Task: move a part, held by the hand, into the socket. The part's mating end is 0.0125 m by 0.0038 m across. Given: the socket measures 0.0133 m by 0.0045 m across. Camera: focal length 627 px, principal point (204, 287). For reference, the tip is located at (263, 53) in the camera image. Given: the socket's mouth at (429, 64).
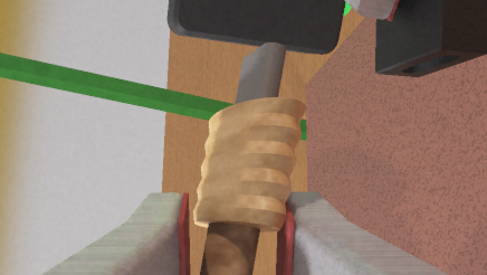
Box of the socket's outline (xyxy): [401, 55, 459, 73]
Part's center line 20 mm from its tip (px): (243, 172)
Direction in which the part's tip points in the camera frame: [0.17, -0.98, -0.03]
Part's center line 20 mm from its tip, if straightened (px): (263, 175)

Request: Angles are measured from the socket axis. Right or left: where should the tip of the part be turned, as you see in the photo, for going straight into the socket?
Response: left

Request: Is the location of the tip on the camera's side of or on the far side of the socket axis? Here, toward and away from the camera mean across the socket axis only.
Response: Camera's side

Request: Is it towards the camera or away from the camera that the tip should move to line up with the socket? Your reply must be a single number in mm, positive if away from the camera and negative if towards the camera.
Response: +17.0

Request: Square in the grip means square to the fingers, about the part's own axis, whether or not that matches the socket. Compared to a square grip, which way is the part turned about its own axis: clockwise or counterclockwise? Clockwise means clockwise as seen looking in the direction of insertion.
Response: Clockwise

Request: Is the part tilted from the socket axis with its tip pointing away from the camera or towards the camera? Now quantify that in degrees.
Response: 6.5° away

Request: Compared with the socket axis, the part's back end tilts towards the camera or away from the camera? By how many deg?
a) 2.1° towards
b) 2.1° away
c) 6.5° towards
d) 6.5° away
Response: c

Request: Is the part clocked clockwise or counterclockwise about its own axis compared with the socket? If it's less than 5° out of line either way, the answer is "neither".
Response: neither
